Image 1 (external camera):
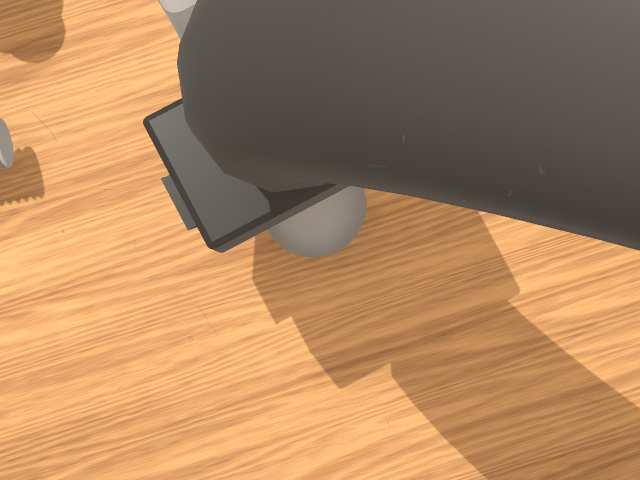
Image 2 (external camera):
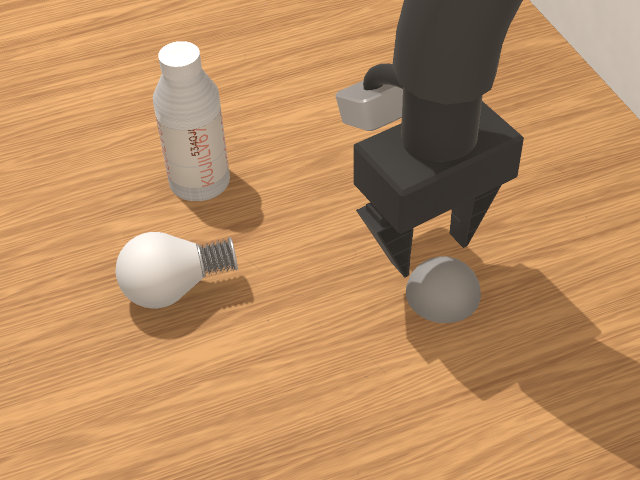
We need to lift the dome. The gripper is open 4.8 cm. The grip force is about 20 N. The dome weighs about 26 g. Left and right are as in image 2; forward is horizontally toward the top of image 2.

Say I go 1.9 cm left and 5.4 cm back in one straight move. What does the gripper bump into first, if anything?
The dome
